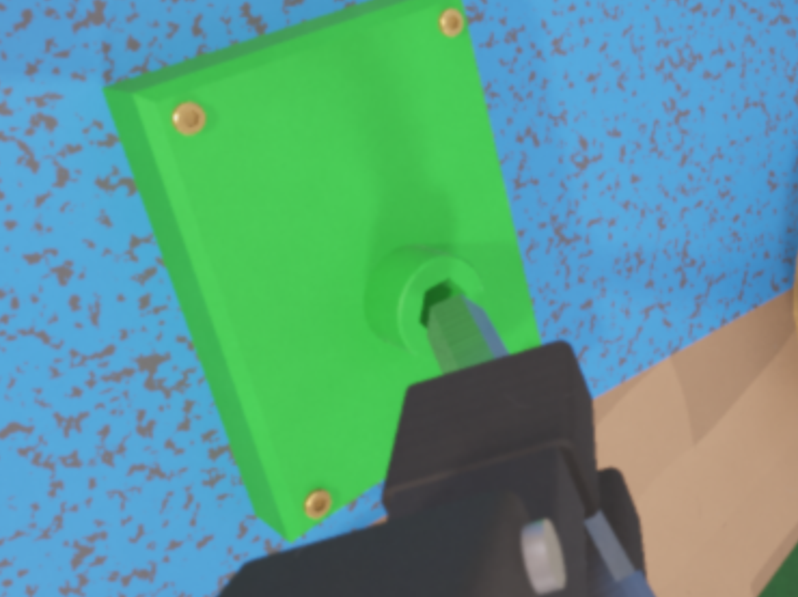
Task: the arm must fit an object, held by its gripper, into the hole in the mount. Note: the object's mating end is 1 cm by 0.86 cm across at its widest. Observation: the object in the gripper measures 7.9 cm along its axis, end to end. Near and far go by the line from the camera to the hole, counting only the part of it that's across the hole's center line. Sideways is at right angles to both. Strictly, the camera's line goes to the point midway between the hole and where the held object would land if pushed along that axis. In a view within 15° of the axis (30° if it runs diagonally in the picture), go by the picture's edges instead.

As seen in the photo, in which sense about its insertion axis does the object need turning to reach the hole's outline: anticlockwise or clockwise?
clockwise

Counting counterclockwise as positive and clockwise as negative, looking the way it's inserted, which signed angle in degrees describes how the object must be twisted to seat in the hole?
-8°

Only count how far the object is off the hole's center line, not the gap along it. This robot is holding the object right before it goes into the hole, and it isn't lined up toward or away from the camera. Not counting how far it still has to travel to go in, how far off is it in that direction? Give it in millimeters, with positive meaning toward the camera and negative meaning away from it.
+3 mm

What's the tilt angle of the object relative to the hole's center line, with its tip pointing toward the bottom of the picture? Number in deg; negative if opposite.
-17

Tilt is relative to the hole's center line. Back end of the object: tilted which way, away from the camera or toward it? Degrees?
Toward the camera, 20°

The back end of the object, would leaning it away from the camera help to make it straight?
Yes

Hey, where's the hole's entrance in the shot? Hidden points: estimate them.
(443, 308)

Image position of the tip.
(454, 321)

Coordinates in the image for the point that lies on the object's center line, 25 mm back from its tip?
(491, 395)

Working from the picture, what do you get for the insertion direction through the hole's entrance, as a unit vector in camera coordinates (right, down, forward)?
[-0.68, -0.11, 0.73]

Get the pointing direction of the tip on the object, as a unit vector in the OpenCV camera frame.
[-0.29, -0.25, 0.92]

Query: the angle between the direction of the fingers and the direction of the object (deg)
18

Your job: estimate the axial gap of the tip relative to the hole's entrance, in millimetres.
7

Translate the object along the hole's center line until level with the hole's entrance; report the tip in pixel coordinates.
(428, 311)
